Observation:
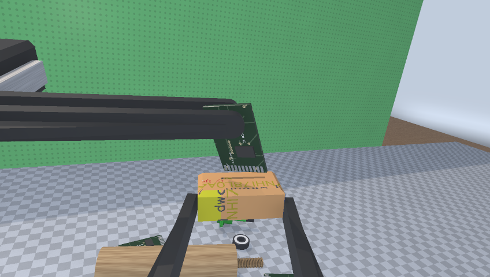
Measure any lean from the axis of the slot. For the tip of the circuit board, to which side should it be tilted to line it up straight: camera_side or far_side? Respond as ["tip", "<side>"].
["tip", "camera_side"]

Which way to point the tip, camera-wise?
Toward the camera.

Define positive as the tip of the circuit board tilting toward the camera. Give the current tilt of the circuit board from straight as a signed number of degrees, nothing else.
-12

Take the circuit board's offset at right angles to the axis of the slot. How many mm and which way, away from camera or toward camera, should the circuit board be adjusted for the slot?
5.2 mm away from the camera.

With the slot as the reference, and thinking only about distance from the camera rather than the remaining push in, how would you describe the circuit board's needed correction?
Further from the camera

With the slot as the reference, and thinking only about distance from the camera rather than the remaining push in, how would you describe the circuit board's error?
Closer to the camera than the target

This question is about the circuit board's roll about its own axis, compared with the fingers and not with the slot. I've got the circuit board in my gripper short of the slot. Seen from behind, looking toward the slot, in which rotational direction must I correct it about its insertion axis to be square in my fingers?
Counter-clockwise

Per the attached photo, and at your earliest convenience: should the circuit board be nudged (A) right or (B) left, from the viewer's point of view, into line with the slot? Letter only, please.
B

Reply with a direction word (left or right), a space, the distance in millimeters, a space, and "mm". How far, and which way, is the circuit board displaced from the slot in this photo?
right 1.0 mm

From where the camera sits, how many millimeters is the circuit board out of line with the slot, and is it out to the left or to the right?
1.0 mm, to the right

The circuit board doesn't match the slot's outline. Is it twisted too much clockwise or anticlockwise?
clockwise

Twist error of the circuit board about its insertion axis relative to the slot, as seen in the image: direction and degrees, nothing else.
clockwise 30°

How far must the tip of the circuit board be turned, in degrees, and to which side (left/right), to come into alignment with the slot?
15 degrees, left

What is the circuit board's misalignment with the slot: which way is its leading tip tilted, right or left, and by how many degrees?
Right, 15 degrees

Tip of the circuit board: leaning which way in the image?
Right
